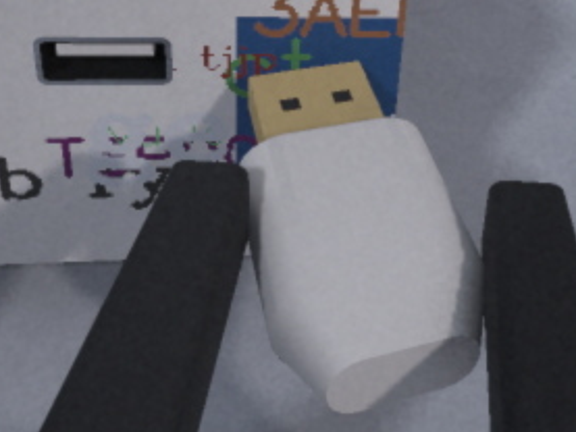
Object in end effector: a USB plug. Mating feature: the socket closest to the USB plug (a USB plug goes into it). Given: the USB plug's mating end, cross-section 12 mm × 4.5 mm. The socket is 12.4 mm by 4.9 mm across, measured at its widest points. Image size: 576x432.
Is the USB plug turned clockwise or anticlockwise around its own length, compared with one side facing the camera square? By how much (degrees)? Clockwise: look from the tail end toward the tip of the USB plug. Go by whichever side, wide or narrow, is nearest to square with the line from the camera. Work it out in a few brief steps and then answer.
Across its tip, its midline runs from (248, 92) to (358, 76)
Square to the camera, that would run from (250, 104) to (357, 64)
So it's rolled about 15° clockwise
So: Clockwise, 15°

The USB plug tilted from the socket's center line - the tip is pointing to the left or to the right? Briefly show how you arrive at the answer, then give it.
Tip at (304, 84)
30 mm back along its center line: (383, 311)
If it were straight, that would be at (306, 323)
The difference has a component of 75.6 px to the right
At about 12.55 px/mm, that's 75.6 / 12.55 = 6.0 mm
Its tail end leans asin(6.0 / 30) = 12° that way, so its tip points to the left
So: Left

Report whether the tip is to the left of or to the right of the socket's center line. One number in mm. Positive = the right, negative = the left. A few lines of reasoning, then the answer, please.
Tip at (304, 84), socket at (104, 61)
Gap along the axis ≈ 1.3 mm
Pushed straight in, it lands at (304, 76)
Its miss has a component of 200.2 px to the right
Scale that way ≈ 9.67 px/mm
Offset = 200.2 / 9.67 = 20.7 mm
So: 20.7

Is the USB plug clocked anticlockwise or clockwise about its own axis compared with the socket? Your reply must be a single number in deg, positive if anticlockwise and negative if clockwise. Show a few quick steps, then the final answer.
Across its tip, its midline runs from (248, 92) to (358, 76)
Matched to the socket, that would run from (248, 91) to (358, 77)
So it's rolled about 1° anticlockwise
So: 1

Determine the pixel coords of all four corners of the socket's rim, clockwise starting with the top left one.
(38, 41), (165, 42), (167, 79), (43, 80)

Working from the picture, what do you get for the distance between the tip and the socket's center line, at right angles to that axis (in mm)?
20.7 mm
